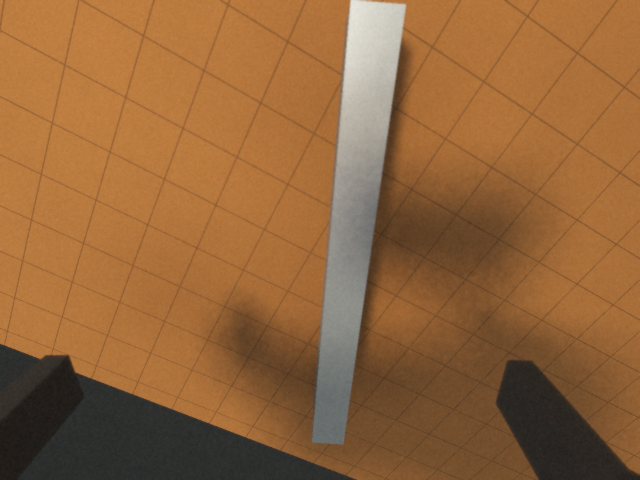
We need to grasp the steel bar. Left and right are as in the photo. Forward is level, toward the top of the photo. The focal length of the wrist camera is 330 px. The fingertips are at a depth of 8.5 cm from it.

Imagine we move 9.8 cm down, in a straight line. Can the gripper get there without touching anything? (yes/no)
no
